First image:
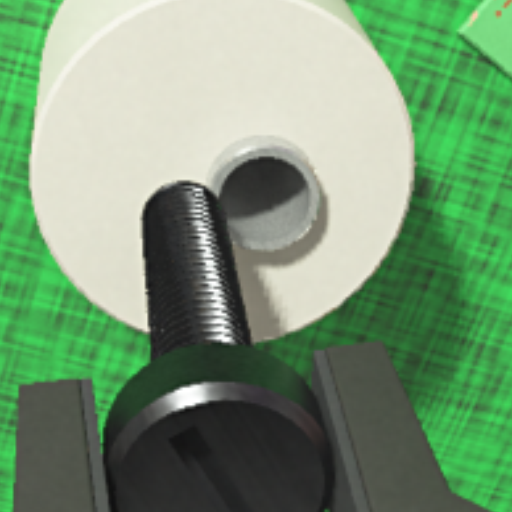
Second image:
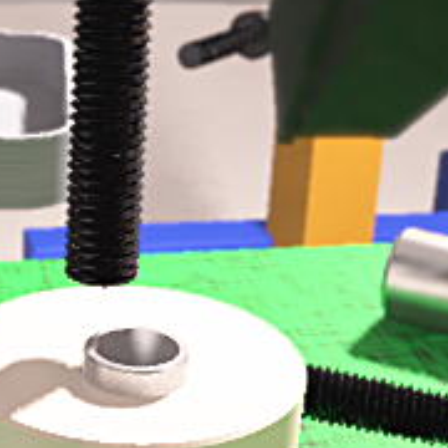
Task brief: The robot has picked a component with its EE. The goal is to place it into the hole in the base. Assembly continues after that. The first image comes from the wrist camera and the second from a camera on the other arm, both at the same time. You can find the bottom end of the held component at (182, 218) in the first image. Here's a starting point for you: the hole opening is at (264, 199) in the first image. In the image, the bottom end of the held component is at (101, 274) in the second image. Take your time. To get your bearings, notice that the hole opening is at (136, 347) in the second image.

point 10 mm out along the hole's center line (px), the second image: (140, 286)
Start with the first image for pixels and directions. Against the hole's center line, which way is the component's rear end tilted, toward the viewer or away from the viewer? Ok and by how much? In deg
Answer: 0°
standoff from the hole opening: 7 mm
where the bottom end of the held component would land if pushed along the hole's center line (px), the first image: (179, 198)
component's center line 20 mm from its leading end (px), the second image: (106, 152)
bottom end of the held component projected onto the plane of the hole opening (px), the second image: (99, 316)
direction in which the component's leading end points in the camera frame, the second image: [-0.04, 0.93, 0.37]
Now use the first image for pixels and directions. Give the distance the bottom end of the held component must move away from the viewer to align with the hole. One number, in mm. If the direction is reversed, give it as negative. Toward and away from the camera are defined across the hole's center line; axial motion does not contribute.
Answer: 3
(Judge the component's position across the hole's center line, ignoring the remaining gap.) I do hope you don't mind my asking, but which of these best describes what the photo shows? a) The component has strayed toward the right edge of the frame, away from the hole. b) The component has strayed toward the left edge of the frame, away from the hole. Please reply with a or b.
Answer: b
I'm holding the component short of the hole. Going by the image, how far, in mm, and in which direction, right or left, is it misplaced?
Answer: 12 mm, left
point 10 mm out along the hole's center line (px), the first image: (272, 228)
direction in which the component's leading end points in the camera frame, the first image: [0.00, -0.45, 0.89]
